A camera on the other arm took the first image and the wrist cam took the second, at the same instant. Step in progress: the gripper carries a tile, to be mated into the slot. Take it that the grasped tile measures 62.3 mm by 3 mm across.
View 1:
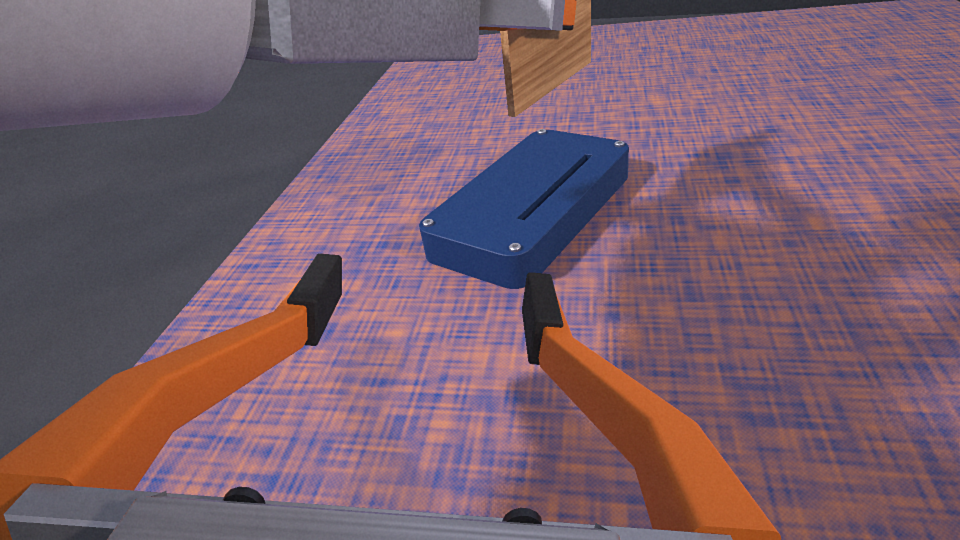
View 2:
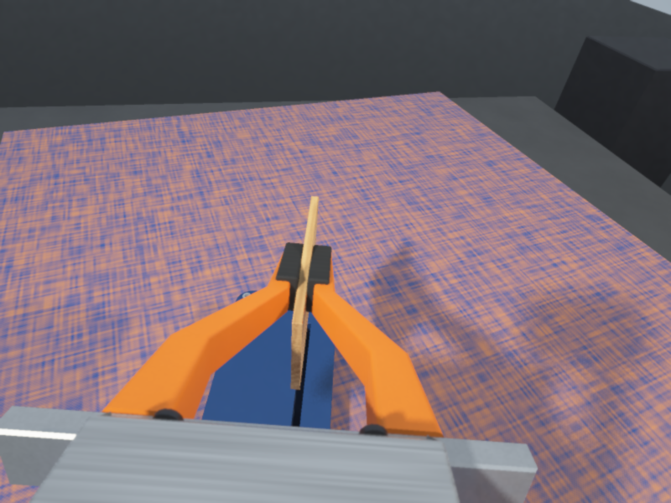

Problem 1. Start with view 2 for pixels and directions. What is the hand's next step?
It's lined up and straight, so guide it straight in.
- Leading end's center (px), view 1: x=553, y=87
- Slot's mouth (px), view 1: x=557, y=184
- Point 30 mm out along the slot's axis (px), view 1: x=554, y=120
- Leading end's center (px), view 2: x=304, y=317
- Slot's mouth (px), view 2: x=301, y=377
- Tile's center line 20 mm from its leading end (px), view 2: x=305, y=282
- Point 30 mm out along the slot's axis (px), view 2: x=302, y=338
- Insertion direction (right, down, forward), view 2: [-0.09, 0.74, 0.67]
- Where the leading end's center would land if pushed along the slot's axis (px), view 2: x=301, y=377
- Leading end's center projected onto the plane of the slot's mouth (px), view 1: x=557, y=184

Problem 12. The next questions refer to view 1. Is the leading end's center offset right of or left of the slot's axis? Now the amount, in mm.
0.2 mm right
